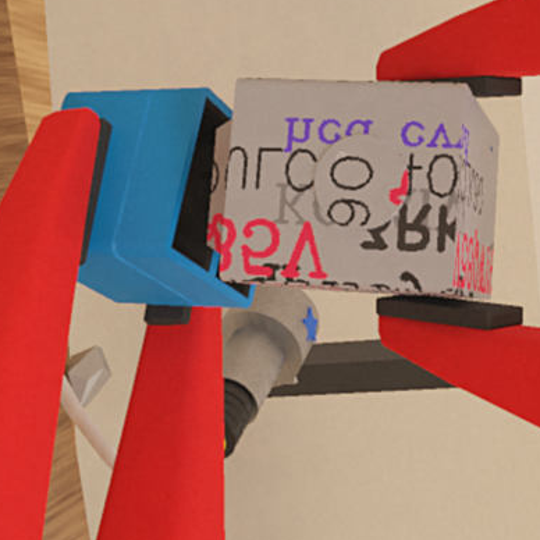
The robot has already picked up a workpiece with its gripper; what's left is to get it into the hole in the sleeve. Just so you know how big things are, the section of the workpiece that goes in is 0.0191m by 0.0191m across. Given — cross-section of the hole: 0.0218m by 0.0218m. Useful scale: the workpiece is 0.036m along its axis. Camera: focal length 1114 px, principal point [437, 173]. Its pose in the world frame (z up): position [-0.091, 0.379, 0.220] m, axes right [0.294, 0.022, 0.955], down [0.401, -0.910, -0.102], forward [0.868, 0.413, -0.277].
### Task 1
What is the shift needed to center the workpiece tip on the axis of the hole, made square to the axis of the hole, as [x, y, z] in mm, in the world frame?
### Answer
[3.2, 0.0, 0.0]
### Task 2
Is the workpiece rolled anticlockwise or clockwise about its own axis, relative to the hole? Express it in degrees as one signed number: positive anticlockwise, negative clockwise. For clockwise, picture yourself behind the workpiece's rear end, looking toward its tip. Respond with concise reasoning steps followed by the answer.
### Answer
Across its tip, its midline runs from [227, 248] to [236, 138]
Matched to the hole, that would run from [222, 245] to [241, 143]
So it's rolled about 16° anticlockwise
=> 16
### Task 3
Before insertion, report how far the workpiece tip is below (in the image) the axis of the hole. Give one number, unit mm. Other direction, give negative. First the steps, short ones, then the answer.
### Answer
Tip at [231, 193], hole at [227, 201]
Gap along the axis ≈ 2.3 mm
Pushed straight in, it lands at [217, 193]
Its miss has a component of 8.1 px toward the top of the picture
Scale that way ≈ 6.84 px/mm
Offset = 8.1 / 6.84 = 1.2 mm
=> -1.2
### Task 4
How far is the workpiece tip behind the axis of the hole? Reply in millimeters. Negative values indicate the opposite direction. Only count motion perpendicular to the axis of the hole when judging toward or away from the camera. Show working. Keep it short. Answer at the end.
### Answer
Tip at [231, 193], hole at [227, 201]
Gap along the axis ≈ 2.3 mm
Pushed straight in, it lands at [217, 193]
Its miss has a component of 10.4 px toward the viewer
Scale that way ≈ 3.51 px/mm
Offset = 10.4 / 3.51 = 3.0 mm
=> -3.0
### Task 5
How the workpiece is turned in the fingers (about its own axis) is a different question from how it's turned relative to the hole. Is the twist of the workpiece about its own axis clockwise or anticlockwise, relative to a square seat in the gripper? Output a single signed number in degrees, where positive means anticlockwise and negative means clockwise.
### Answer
-9
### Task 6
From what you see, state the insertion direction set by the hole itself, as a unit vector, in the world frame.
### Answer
[0.01, 0.11, -0.99]
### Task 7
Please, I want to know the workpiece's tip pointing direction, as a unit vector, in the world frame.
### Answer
[-0.16, 0.08, -0.98]
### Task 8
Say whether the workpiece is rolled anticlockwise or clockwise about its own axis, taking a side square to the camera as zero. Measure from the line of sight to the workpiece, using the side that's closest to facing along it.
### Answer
Clockwise
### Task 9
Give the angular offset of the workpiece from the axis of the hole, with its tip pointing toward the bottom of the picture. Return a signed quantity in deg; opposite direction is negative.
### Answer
-2
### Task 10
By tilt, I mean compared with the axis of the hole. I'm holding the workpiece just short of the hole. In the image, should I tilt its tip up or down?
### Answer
Down
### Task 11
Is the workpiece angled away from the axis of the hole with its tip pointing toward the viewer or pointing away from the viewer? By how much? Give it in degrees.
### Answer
Toward, 10 deg
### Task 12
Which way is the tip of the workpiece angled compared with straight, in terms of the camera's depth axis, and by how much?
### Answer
Toward the camera, 10°
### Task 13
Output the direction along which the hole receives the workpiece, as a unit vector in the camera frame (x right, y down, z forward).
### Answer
[-0.94, 0.00, 0.33]
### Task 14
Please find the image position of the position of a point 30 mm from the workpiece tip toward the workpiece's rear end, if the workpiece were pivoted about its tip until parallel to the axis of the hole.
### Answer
[427, 193]
